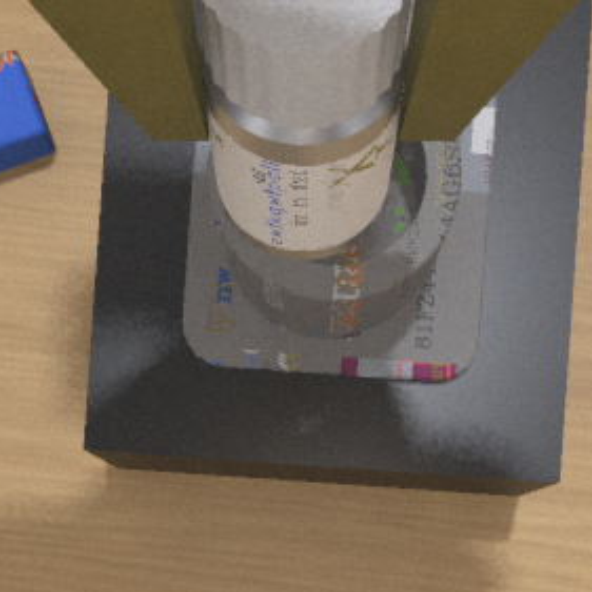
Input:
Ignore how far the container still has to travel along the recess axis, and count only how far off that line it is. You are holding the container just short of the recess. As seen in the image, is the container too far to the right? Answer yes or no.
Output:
No
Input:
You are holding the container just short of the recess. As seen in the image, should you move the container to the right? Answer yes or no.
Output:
Yes
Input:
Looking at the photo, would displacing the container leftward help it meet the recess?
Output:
No
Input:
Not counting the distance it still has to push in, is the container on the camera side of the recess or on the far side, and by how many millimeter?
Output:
On the camera side, 9.8 mm.
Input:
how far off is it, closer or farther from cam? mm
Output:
closer, 9.8 mm
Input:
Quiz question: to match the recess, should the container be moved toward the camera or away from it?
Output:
Away from it
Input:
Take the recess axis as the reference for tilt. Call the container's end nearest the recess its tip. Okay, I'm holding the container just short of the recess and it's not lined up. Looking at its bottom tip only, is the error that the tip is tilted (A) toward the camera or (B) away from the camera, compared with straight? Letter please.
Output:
A
